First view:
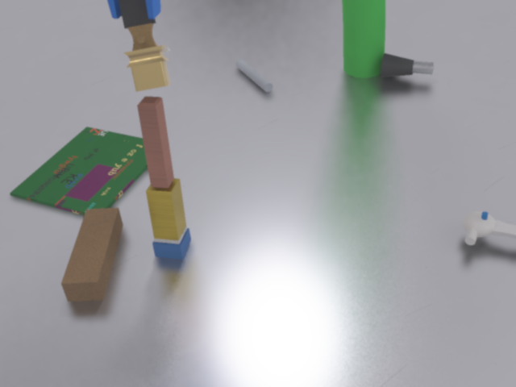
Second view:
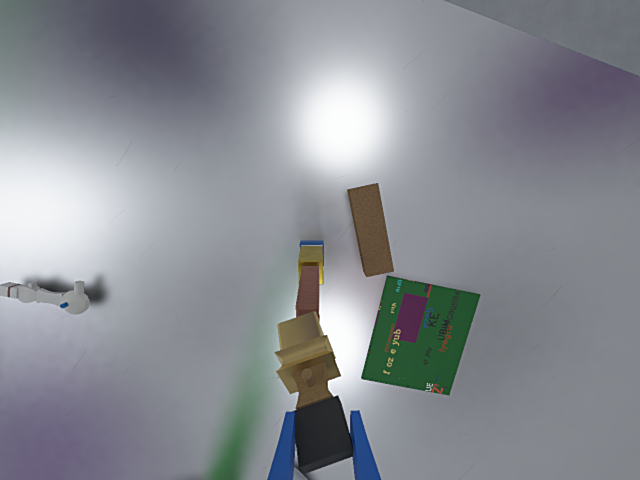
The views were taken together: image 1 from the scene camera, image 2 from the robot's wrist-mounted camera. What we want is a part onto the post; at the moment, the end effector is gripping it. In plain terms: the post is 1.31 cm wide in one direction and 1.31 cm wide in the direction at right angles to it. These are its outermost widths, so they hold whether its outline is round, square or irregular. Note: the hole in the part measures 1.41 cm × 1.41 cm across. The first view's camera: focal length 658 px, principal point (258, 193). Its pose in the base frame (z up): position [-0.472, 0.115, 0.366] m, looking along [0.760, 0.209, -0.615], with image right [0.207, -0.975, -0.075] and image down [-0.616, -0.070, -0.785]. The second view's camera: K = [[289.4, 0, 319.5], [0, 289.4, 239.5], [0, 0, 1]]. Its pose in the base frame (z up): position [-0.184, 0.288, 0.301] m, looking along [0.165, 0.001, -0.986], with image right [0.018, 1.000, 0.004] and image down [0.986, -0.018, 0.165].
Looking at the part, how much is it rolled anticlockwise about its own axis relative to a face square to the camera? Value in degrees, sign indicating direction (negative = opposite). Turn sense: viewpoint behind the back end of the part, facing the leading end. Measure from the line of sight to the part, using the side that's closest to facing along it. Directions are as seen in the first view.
-9
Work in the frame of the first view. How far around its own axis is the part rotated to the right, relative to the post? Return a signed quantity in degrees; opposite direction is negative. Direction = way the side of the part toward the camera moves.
15
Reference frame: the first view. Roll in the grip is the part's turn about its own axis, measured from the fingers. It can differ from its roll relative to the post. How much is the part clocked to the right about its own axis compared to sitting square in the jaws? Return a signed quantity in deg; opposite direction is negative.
13
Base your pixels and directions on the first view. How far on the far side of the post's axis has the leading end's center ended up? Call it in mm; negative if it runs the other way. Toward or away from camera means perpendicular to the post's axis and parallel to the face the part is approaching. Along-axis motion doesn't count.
1.1
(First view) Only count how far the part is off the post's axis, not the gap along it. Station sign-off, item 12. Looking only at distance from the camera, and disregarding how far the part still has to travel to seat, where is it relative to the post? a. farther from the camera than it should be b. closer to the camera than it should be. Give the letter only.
a
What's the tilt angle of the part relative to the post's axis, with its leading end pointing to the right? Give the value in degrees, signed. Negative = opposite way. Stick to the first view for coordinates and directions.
3
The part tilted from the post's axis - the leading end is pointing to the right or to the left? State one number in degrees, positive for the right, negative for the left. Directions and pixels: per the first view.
3
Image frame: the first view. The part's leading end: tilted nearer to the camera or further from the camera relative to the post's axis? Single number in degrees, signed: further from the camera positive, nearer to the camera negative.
-21
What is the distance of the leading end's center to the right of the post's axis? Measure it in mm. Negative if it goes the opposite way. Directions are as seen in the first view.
3.9
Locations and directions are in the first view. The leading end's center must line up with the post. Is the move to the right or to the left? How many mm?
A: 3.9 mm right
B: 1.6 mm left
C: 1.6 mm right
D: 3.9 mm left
D
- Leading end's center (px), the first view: (153, 88)
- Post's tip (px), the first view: (149, 99)
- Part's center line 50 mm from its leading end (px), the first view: (137, 11)
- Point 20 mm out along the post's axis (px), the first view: (145, 71)
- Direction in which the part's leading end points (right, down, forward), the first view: [0.18, 0.96, 0.21]
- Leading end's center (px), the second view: (301, 329)
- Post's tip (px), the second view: (307, 317)
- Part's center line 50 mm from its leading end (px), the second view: (322, 431)
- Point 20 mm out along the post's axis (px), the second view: (306, 339)
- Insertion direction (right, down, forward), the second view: [-0.01, -0.26, 0.97]
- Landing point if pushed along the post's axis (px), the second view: (302, 322)
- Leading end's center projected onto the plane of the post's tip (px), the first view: (155, 98)
